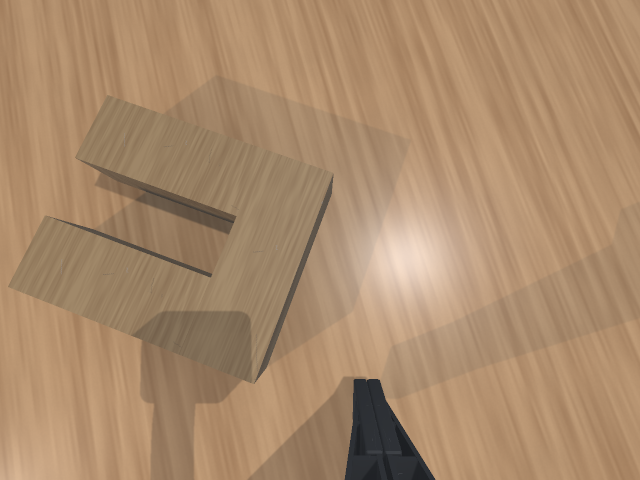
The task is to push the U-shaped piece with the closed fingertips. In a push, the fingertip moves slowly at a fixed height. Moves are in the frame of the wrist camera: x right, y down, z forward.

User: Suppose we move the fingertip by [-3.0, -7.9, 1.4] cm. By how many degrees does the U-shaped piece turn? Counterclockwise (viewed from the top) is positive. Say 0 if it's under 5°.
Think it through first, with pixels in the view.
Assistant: The push goes from [366, 399] to [295, 206].
In the view, it goes mostly up.
The center of mass is at [197, 238]. Projected to the push's height, it's at [201, 239].
The push's line passes right of the center of mass.
Pushing up, right of the center of mass, turns it counterclockwise.
Answer: 20

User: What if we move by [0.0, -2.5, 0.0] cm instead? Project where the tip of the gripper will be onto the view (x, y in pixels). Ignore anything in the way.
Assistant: [366, 338]

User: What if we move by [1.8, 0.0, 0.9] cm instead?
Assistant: [405, 388]

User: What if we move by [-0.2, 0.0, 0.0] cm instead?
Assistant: [360, 399]

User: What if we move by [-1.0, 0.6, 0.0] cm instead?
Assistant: [340, 414]
